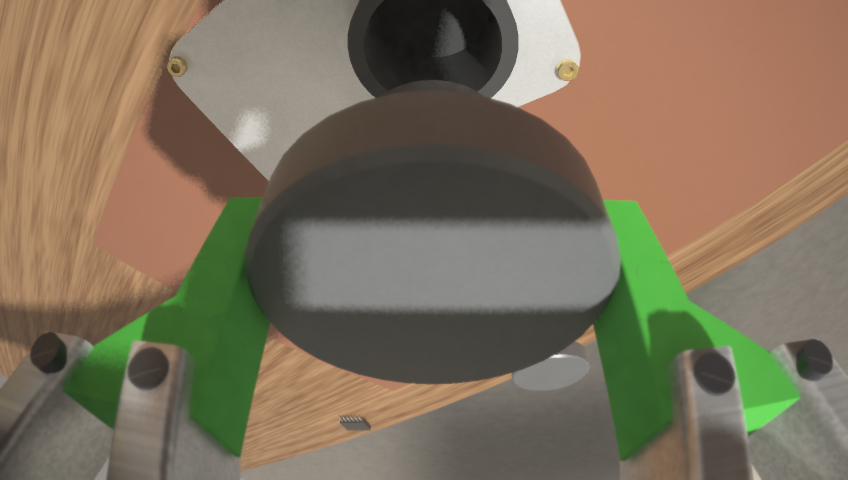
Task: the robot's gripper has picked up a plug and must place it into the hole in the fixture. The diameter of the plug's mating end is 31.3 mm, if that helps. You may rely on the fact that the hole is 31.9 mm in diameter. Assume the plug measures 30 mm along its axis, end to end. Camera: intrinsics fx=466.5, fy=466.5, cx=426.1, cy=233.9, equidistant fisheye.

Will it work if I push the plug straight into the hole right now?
Yes. It's lined up and straight, so slide it straight in.
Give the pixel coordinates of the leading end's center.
[432, 149]
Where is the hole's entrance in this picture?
[433, 47]
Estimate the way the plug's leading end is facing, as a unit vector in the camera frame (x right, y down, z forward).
[0.01, -0.73, 0.69]
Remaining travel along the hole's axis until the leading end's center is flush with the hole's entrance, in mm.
40 mm
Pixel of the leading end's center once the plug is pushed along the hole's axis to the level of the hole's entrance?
[433, 48]
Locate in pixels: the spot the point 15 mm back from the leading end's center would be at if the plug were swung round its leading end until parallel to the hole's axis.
[431, 215]
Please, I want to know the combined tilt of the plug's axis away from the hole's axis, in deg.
0
